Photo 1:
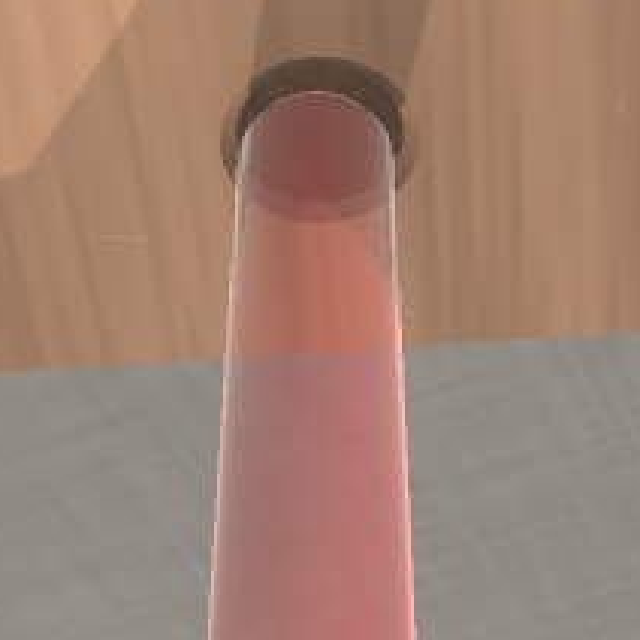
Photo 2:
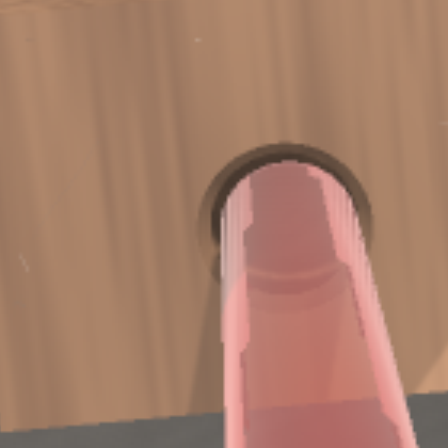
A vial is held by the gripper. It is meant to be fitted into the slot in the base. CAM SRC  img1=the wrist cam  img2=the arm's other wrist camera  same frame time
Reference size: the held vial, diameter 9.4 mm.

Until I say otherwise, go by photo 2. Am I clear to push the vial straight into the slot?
Yes. It's lined up and straight, so push it straight in.
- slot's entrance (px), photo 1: [319, 143]
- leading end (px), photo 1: [315, 150]
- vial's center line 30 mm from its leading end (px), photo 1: [312, 504]
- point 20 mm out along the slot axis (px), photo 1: [318, 359]
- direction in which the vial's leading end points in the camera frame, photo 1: [0.04, -0.70, 0.71]
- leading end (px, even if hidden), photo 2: [288, 224]
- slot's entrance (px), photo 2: [285, 228]
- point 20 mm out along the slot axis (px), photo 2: [299, 338]
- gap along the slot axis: 0.2 mm
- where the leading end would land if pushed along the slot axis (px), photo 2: [288, 223]
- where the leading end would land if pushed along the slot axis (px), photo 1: [315, 148]
